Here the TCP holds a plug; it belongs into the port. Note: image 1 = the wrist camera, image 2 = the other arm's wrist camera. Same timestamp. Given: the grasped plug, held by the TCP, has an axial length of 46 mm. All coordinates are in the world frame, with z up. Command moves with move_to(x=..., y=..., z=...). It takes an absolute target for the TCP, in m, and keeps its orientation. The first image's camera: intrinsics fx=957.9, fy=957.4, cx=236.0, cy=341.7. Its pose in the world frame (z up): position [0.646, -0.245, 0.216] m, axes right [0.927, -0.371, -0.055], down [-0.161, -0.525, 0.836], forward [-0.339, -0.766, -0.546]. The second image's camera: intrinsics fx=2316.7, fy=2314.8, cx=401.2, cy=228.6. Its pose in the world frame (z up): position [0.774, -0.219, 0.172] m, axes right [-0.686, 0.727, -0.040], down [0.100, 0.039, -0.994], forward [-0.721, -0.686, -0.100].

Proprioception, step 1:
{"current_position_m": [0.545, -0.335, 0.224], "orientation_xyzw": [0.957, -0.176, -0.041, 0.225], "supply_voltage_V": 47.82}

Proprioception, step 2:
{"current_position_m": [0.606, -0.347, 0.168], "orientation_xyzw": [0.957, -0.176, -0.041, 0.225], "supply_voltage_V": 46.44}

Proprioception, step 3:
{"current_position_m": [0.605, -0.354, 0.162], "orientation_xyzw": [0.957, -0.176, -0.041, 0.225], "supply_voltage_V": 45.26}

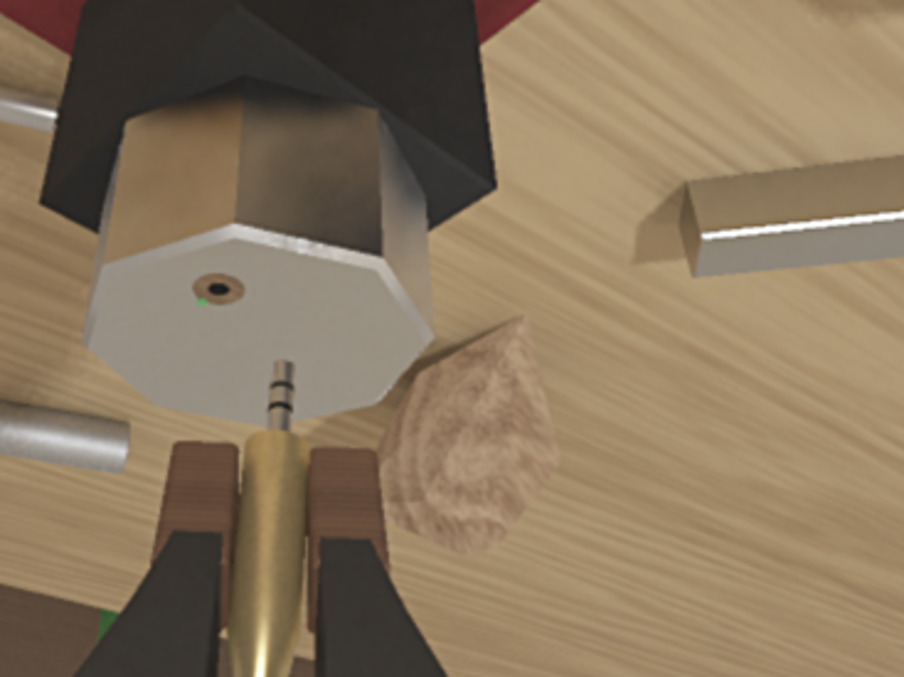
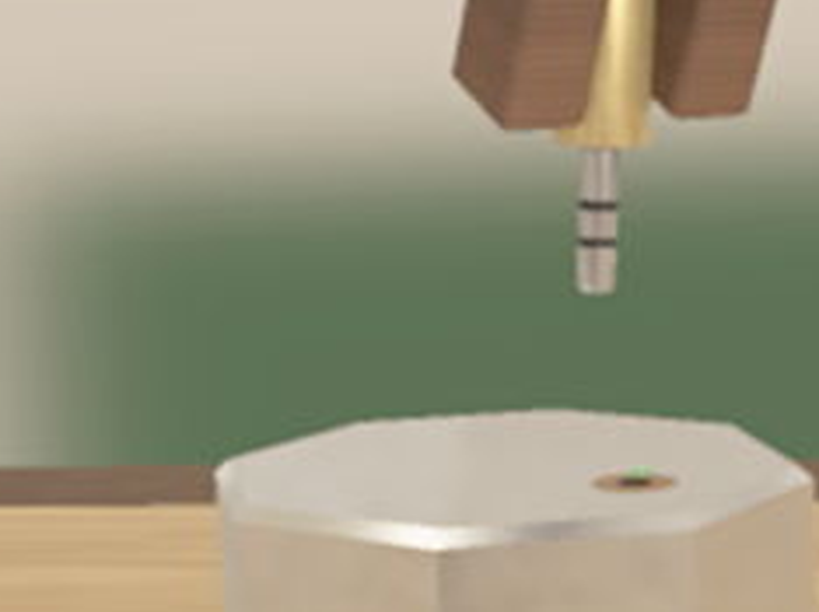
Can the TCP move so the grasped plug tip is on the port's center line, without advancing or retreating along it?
move_to(x=0.590, y=-0.362, z=0.162)

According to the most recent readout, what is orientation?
[0.957, -0.176, -0.041, 0.225]
